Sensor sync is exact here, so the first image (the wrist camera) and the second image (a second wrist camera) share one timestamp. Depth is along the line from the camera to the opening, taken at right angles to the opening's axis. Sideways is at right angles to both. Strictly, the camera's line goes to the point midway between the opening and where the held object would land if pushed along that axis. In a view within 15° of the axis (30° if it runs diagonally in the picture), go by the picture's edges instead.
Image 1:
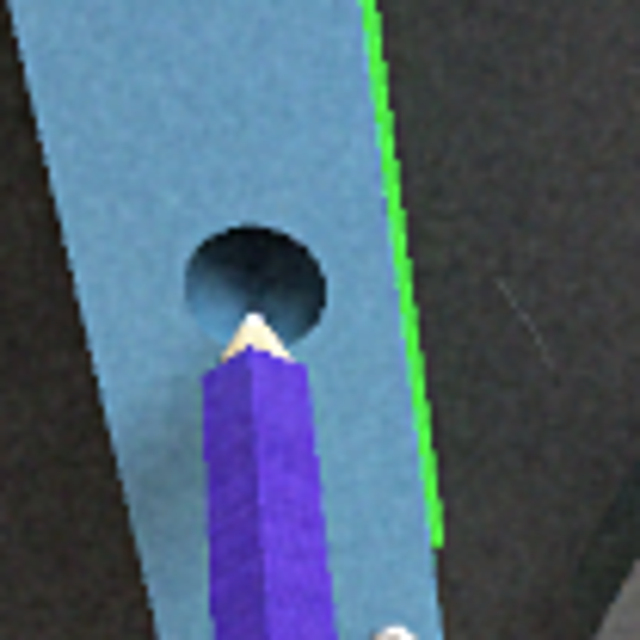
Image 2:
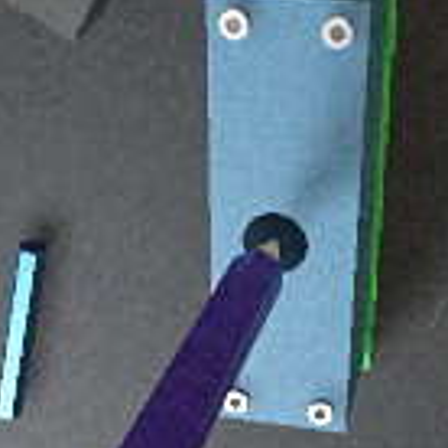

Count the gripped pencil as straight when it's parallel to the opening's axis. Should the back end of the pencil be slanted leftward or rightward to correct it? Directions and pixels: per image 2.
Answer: It should be slanted rightward.
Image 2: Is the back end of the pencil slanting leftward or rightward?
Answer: It slants leftward.
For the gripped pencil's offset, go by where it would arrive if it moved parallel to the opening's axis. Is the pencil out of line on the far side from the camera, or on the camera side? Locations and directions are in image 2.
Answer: On the camera side, 2 mm.
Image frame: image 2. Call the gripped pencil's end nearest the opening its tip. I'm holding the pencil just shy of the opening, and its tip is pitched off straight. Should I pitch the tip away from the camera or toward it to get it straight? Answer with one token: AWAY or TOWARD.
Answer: TOWARD
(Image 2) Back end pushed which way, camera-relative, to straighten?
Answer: Away from the camera.
